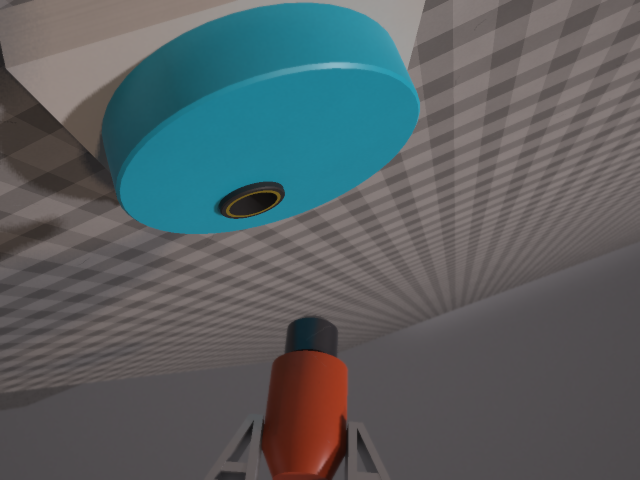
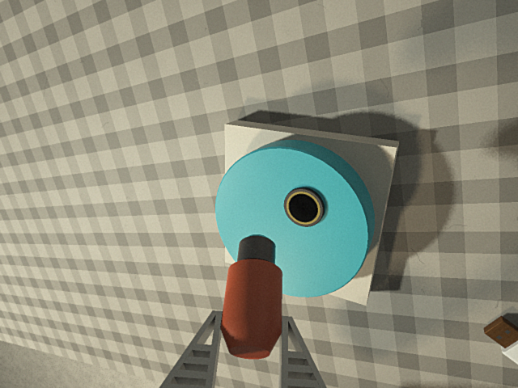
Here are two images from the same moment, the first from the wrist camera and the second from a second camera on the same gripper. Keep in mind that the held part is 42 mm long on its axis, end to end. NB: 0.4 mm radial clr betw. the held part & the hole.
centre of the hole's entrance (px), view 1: x=253, y=204
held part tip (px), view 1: x=313, y=325
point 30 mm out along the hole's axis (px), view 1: x=284, y=296
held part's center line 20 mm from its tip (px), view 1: x=308, y=391
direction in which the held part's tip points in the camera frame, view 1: [0.06, -0.75, 0.66]
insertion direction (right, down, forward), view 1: [-0.33, -0.91, 0.26]
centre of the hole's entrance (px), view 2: x=303, y=208
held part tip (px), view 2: x=257, y=241
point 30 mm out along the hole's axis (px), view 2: x=279, y=234
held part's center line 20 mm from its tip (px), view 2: x=254, y=288
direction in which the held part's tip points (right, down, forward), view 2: [0.06, -0.75, 0.66]
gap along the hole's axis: 0.0404 m
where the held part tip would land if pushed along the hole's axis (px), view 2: x=292, y=204
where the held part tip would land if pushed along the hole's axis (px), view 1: x=270, y=199
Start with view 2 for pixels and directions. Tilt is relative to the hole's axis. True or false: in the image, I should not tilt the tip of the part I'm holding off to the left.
True
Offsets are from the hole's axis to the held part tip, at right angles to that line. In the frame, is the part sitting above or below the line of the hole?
Above
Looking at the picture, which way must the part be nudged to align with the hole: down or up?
Down
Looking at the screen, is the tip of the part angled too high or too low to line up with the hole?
Too high
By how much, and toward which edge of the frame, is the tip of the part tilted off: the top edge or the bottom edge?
27° toward the top edge
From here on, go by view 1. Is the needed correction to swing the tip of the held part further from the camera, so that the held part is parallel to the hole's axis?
no
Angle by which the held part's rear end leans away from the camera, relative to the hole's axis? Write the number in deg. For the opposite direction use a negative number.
-28
